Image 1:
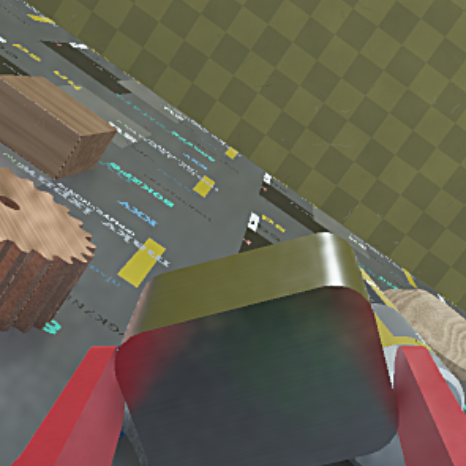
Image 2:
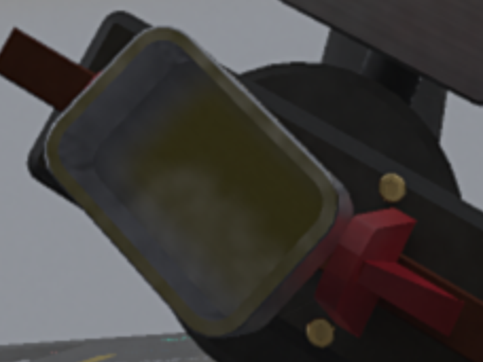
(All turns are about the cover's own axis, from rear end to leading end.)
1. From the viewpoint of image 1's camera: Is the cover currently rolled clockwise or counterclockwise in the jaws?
Counterclockwise
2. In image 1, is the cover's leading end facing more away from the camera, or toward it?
Away
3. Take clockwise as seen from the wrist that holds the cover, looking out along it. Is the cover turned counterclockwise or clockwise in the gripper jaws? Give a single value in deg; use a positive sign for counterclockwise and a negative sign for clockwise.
15
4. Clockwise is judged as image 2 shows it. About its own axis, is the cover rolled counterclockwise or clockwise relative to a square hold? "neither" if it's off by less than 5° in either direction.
Clockwise
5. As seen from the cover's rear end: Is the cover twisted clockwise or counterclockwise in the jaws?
Counterclockwise
